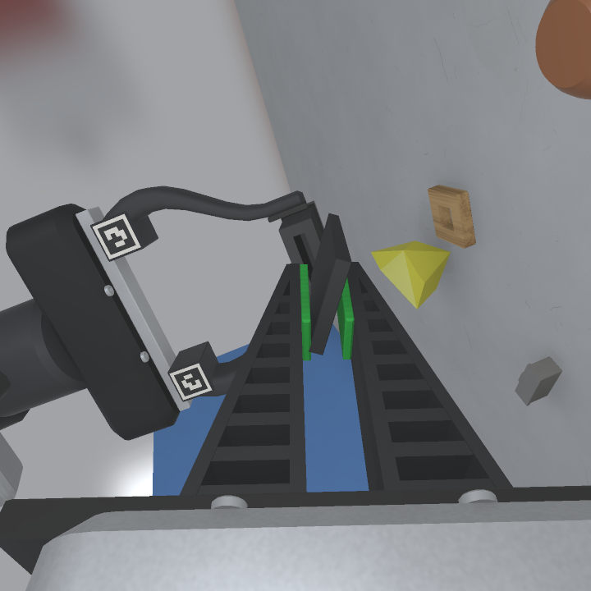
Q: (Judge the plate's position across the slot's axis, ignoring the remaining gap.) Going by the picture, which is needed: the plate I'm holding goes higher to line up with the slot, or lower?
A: lower
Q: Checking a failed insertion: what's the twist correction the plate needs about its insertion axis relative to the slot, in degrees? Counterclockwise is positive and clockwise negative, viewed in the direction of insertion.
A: 36°
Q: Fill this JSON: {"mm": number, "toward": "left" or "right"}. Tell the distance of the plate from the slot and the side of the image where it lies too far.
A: {"mm": 5.5, "toward": "right"}
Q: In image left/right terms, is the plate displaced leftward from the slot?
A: No
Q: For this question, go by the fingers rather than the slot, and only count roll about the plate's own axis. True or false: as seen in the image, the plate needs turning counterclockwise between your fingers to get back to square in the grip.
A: True
